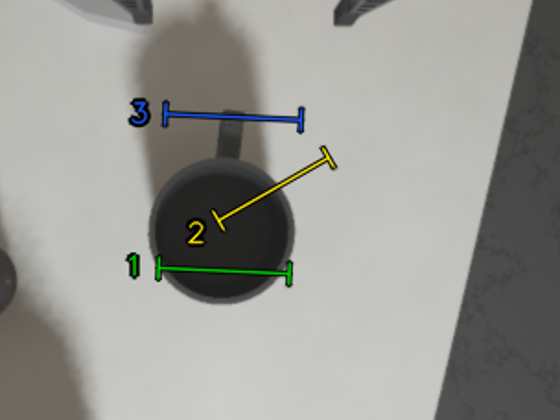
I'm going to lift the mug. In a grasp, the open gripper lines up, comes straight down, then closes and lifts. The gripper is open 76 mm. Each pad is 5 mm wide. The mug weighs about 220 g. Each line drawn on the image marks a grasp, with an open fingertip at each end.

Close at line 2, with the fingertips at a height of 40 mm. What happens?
It's held firmly, and lifts cleanly.
